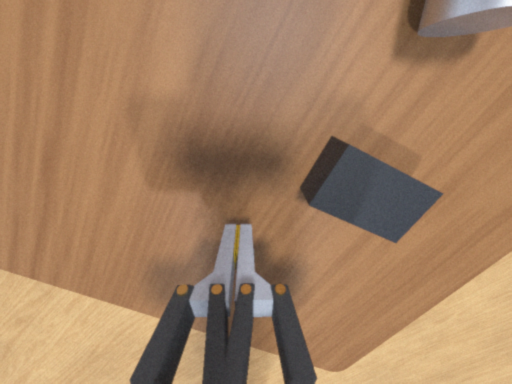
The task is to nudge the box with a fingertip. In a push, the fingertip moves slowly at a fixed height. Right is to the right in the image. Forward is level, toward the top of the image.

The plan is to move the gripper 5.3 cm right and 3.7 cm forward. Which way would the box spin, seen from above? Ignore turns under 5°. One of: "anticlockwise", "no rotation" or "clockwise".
clockwise
